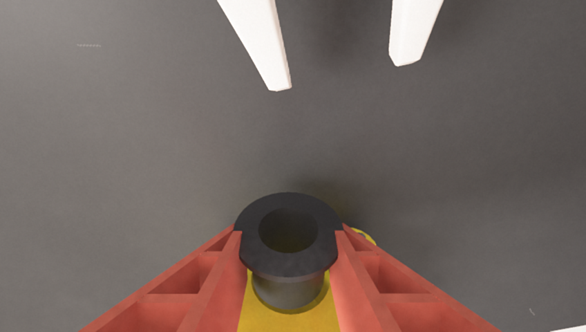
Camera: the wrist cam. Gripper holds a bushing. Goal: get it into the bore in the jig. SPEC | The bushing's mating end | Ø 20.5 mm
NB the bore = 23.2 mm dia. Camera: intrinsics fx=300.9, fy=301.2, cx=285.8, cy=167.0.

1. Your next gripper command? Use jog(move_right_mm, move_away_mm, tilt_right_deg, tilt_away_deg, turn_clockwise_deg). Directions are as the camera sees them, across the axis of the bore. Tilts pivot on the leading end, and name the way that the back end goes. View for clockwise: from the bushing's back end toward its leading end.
jog(0.6, 0.7, 0, 0, 0)
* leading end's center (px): [288, 274]
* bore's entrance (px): [290, 275]
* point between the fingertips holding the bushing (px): [288, 251]
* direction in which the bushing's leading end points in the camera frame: [0.01, 0.80, 0.59]
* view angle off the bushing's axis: 34 deg
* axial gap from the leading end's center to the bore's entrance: 0.1 cm
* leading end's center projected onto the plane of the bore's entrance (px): [288, 277]
